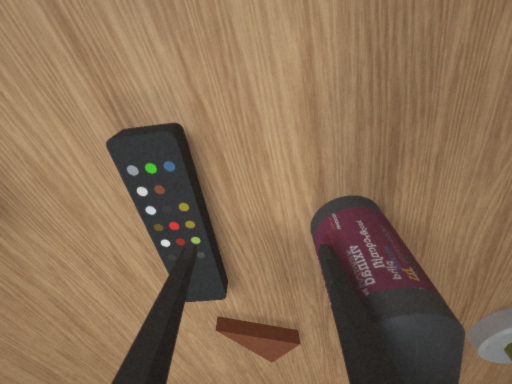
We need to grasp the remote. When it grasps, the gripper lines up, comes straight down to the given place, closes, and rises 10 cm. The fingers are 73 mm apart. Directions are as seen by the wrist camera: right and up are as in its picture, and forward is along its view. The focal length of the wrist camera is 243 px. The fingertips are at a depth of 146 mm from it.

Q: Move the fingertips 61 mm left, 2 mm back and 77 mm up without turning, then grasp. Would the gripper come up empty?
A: Yes

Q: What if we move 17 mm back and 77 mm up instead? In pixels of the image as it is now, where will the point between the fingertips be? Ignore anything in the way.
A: [257, 110]

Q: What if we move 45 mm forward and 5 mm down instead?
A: [257, 241]

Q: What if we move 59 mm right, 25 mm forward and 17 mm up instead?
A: [341, 215]
